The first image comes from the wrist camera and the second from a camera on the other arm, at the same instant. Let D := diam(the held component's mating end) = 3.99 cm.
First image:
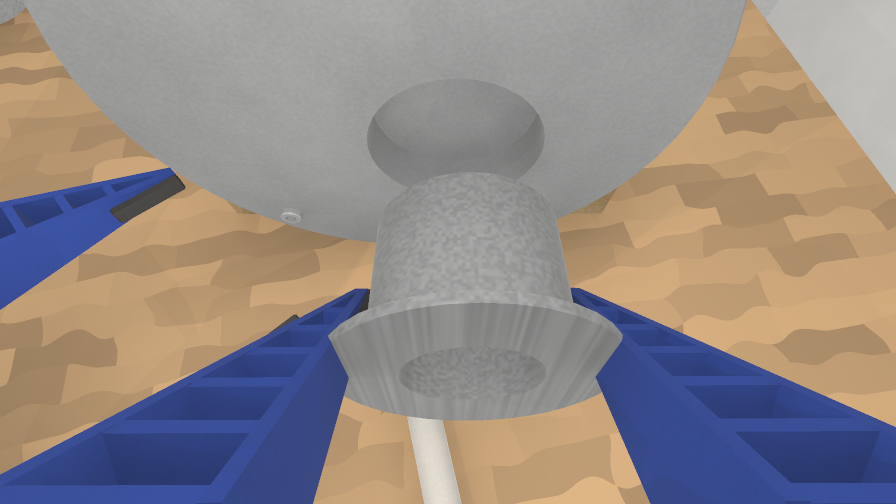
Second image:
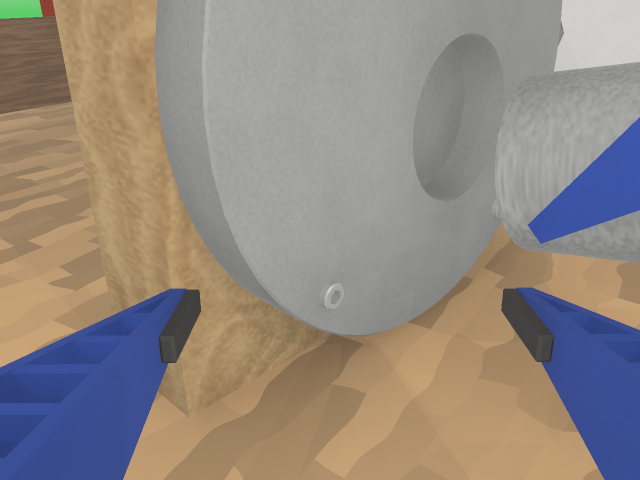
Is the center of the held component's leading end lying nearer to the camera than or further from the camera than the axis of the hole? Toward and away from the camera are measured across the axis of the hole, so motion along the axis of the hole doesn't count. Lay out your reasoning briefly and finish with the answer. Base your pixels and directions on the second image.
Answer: The second image: leading end at (538, 163), hole at (462, 120)
The first image: leading end at (466, 237), hole at (455, 148)
Let g be the gap along the axis, d the offset away from the second image's camera, and s the offset downward in the second image
s ≈ 6.5 mm
In the second image it looks 18.8 mm out along the axis: 0.87 g + 0.5 d - 0.01 s = 18.8
In the first image it looks 2.3 mm across the axis (right is positive): 0.96 d - 0.28 s = 2.3
Solving: g = 19.2 mm, d = 4.3 mm
=> Further
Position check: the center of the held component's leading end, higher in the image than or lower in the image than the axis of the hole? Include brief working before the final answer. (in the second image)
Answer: Leading end at (538, 163), hole at (462, 120)
Gap along the axis ≈ 19.3 mm
Pushed straight in, it lands at (464, 149)
Its miss has a component of 27.2 px toward the bottom of the picture
Scale that way ≈ 4.16 px/mm
Offset = 27.2 / 4.16 = 6.5 mm
=> Lower
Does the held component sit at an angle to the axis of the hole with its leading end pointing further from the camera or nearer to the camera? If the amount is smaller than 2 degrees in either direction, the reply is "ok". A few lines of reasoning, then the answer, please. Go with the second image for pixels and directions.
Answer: Leading end at (538, 163)
10 mm back along its center line: (583, 163)
If it were straight, that would be at (582, 172)
The difference has a component of 0.8 px nearer to the camera
At about 1.57 px/mm, that's 0.8 / 1.57 = 0.5 mm
Its rear end leans asin(0.5 / 10) = 3° that way, so its leading end points further from the camera
=> Further
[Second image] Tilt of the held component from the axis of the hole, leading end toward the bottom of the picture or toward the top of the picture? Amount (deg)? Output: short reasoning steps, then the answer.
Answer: Leading end at (538, 163)
10 mm back along its center line: (583, 163)
If it were straight, that would be at (582, 172)
The difference has a component of 8.7 px toward the top of the picture
At about 4.72 px/mm, that's 8.7 / 4.72 = 1.8 mm
Its rear end leans asin(1.8 / 10) = 10° that way, so its leading end points toward the bottom of the picture
=> Down, 10 degrees
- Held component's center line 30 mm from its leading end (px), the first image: (471, 365)
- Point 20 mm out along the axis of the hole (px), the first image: (456, 224)
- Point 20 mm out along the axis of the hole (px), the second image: (541, 133)
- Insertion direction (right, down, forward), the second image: [-0.72, -0.28, 0.64]
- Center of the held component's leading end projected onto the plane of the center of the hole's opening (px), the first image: (465, 167)
